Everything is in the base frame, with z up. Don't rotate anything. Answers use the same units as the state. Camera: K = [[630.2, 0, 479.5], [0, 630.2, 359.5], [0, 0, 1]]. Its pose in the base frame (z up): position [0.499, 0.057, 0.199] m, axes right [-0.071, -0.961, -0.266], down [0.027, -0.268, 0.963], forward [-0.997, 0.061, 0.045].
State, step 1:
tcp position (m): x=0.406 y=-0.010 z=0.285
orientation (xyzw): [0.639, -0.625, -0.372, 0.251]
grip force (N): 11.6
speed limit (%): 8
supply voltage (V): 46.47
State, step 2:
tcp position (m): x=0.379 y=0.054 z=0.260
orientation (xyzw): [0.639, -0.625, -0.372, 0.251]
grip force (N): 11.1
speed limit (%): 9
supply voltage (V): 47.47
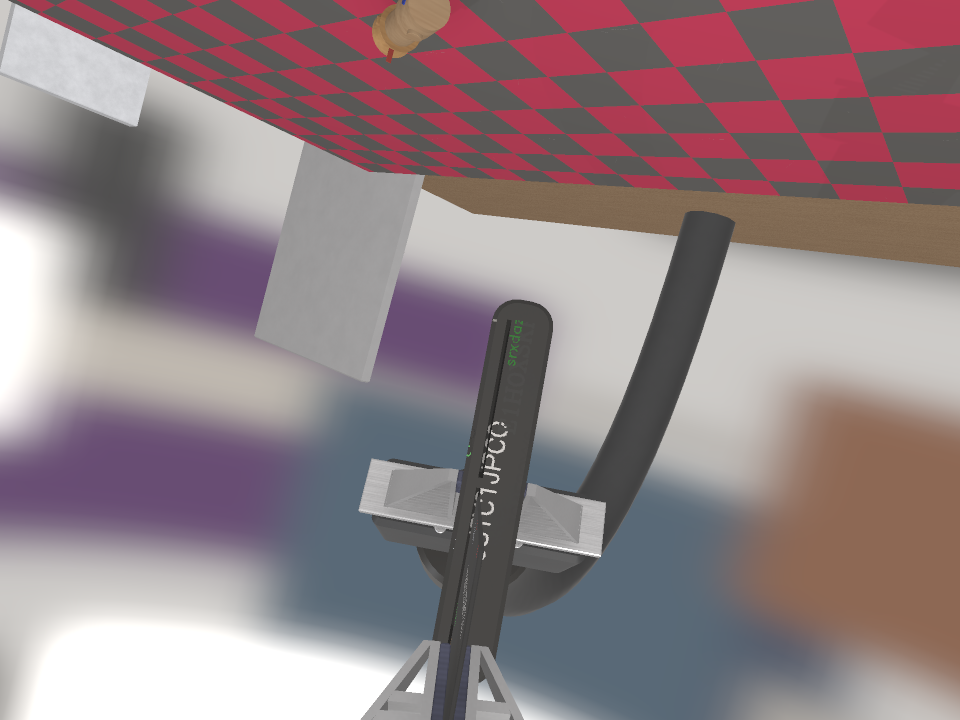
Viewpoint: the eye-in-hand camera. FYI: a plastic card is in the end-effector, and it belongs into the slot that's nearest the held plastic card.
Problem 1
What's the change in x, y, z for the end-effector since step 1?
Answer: x=-0.027 y=0.064 z=-0.025
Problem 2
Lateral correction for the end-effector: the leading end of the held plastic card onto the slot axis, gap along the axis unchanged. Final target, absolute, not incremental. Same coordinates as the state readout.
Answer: x=0.379 y=0.054 z=0.260
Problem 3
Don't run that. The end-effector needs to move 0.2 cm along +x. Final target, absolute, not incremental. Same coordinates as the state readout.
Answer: x=0.381 y=0.054 z=0.260
